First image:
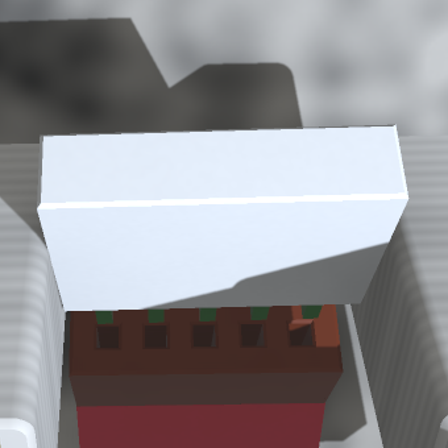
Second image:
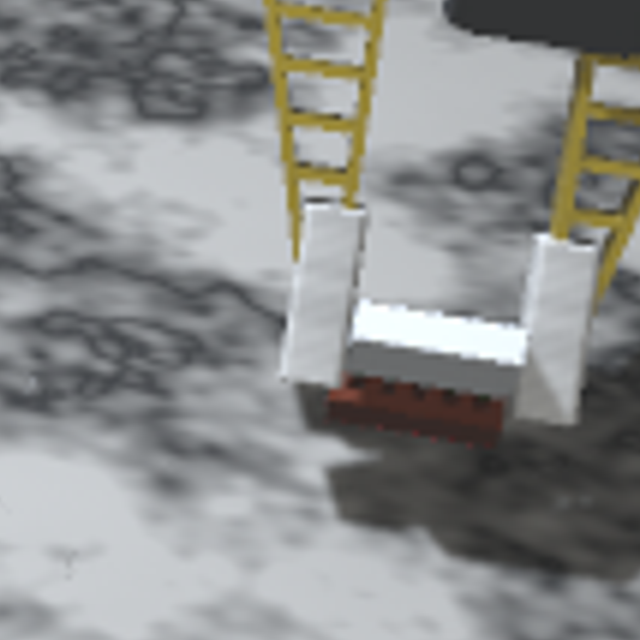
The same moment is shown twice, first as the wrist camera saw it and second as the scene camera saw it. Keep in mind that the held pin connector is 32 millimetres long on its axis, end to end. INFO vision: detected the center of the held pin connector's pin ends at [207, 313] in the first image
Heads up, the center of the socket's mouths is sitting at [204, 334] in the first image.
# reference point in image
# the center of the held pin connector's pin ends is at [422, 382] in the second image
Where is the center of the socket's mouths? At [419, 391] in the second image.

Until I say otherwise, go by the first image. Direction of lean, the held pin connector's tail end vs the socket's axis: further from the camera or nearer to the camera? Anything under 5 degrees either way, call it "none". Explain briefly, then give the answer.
If it were straight, the held pin connector would be seen about 19° from end-on
It's seen about 20° from end-on
Its tail end leans 20 - 19 = 1° further from the camera, so its leading end points nearer to the camera
Final answer: none
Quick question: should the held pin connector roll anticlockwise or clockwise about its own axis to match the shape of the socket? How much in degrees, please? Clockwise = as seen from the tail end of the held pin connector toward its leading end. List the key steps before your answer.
Across its leading end, its midline runs from [97, 316] to [317, 311]
Matched to the socket, that would run from [97, 316] to [317, 311]
So it's rolled about 0°
Final answer: 0 degrees
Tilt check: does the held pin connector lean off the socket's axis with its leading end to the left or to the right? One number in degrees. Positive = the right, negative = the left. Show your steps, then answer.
Leading end at [207, 313]
30 mm back along its center line: [218, 175]
If it were straight, that would be at [226, 179]
The difference has a component of 8.3 px to the left
At about 13.61 px/mm, that's 8.3 / 13.61 = 0.6 mm
Its tail end leans asin(0.6 / 30) = 1° that way, so its leading end points to the right
Final answer: 1
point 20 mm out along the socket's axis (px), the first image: [214, 263]
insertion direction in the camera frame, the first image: [0.01, 0.51, 0.86]
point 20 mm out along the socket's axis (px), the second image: [429, 360]
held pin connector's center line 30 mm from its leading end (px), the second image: [440, 336]
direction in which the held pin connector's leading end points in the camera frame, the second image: [0.03, 0.31, 0.95]
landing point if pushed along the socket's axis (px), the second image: [419, 391]
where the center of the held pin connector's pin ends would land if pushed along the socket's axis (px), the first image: [204, 333]
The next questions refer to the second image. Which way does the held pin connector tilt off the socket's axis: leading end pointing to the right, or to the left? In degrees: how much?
left, 1 degree
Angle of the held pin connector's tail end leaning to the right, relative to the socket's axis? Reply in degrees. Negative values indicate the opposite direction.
1
